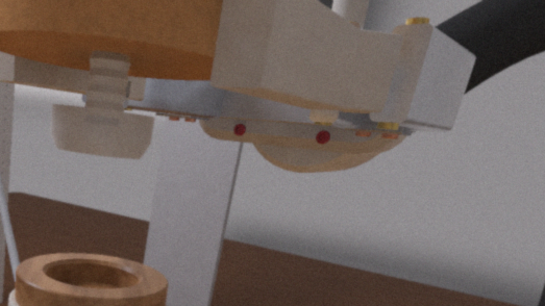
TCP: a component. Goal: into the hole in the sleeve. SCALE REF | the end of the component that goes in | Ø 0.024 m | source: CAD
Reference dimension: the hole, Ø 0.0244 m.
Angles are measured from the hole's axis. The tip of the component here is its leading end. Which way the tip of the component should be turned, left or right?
It should be turned to the right.
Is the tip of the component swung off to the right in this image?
No.
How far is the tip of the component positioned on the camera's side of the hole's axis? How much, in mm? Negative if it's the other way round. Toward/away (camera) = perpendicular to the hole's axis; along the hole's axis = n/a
1.4
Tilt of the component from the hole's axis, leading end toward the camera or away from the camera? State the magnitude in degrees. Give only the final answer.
1 deg away
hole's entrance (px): [92, 272]
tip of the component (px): [98, 152]
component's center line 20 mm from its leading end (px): [109, 61]
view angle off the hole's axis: 74 deg
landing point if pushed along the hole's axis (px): [87, 273]
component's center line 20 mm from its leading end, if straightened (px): [106, 61]
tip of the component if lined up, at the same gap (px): [103, 153]
